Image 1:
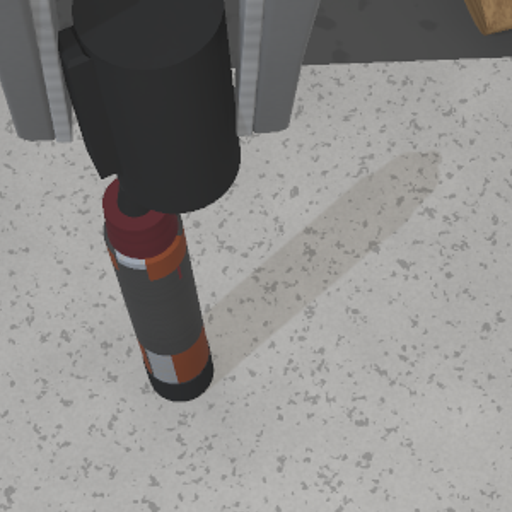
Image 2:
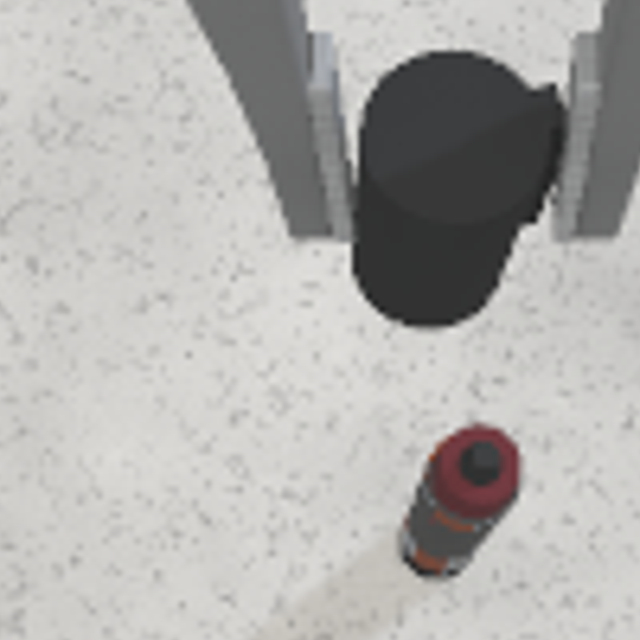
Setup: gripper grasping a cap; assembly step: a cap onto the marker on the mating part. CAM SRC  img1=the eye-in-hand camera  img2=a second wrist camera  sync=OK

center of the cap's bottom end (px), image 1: [178, 159]
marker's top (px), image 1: [130, 182]
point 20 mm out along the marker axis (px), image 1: [111, 109]
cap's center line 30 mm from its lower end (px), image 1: [149, 11]
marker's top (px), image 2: [486, 454]
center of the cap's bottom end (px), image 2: [427, 256]
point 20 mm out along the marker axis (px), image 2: [507, 418]
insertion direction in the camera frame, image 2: [-0.09, 0.13, 0.99]
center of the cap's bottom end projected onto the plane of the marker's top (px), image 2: [409, 337]
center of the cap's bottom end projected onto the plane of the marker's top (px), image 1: [198, 265]
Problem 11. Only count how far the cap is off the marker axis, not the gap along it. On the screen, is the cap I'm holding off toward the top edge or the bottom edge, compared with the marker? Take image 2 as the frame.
top
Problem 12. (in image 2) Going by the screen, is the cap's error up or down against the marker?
The error is up on the screen.
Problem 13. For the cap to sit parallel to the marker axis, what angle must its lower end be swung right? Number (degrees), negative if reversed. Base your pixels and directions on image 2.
0
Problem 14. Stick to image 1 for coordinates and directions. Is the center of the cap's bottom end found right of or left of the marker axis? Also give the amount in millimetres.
right, 7 mm
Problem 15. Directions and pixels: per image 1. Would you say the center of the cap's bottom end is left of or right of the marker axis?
right
